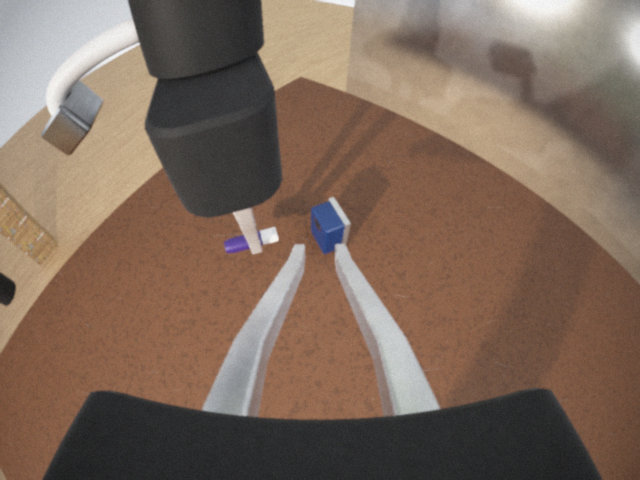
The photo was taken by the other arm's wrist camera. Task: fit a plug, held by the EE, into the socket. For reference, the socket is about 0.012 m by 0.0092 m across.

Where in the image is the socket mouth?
x=317, y=224
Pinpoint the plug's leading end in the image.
x=276, y=233
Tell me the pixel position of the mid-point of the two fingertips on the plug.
x=254, y=240
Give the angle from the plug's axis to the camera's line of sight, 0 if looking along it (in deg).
87
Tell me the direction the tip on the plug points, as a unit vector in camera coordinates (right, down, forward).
[0.95, -0.25, 0.19]
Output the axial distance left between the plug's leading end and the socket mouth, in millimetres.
40
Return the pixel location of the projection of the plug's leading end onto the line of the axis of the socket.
x=279, y=238
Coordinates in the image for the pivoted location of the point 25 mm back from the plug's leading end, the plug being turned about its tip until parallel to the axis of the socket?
x=252, y=243
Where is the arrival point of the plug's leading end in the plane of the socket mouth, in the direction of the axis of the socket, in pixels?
x=314, y=219
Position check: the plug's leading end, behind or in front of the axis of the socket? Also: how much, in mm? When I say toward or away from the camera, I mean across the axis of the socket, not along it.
Can't tell exactly from this view: somewhere between 3 mm in front and 13 mm behind. I'd look again from closer, or from another side.
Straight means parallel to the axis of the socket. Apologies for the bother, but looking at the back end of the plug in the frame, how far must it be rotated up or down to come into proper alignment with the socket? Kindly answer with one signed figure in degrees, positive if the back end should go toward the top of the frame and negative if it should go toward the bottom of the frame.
-6°
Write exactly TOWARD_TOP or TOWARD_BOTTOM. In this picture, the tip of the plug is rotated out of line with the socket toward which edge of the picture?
TOWARD_BOTTOM
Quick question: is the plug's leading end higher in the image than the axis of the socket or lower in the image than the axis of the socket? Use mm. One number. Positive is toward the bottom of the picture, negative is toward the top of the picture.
-5
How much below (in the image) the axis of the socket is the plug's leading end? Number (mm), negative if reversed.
-5
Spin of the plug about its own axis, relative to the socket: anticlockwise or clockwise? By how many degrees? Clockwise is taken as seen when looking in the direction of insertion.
Unclear from this view: somewhere between 11° clockwise and 27° anticlockwise. I'd look again from closer, or from another side.
